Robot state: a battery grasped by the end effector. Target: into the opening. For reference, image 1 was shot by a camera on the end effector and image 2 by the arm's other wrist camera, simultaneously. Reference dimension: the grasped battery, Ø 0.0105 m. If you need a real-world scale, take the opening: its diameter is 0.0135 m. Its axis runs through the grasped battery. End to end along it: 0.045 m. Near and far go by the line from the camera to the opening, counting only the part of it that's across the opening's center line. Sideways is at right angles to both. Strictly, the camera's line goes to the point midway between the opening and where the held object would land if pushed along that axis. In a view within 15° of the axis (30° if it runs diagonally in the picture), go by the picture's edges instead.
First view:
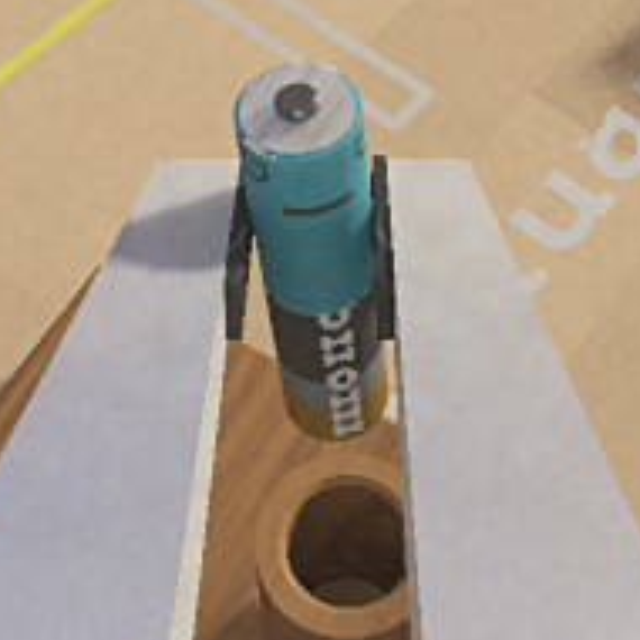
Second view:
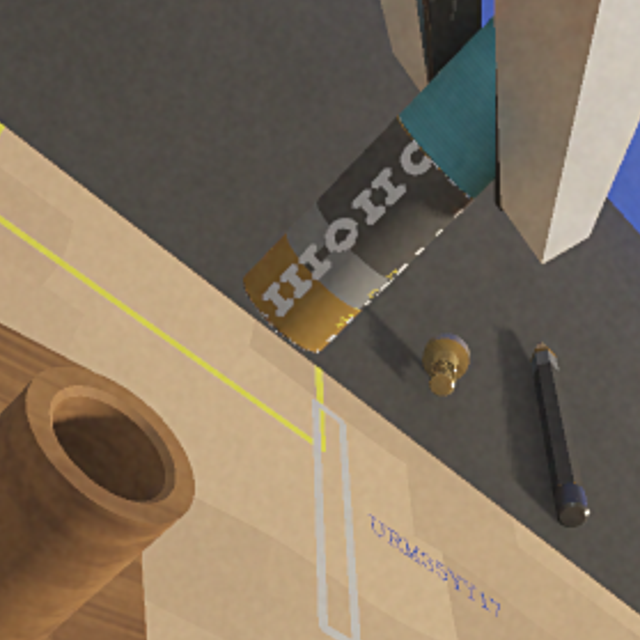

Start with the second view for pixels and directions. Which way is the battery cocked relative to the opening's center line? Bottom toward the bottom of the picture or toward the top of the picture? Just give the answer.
down
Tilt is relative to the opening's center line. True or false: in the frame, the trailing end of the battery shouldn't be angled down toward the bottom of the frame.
False
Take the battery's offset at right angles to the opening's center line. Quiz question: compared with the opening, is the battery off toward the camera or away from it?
Away from it
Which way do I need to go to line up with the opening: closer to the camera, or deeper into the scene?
Closer to the camera.
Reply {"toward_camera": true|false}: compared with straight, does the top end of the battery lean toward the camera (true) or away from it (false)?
{"toward_camera": false}
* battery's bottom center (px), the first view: (336, 395)
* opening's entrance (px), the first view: (347, 542)
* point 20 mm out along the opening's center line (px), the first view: (349, 461)
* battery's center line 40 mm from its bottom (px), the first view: (301, 139)
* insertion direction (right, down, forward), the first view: [0.00, 0.68, 0.74]
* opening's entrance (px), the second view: (115, 443)
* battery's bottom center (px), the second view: (281, 315)
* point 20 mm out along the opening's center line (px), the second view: (242, 321)
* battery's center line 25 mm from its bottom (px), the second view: (456, 137)
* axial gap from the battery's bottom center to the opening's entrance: 21 mm
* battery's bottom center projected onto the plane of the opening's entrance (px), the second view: (154, 435)
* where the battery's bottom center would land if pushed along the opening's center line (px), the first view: (336, 483)
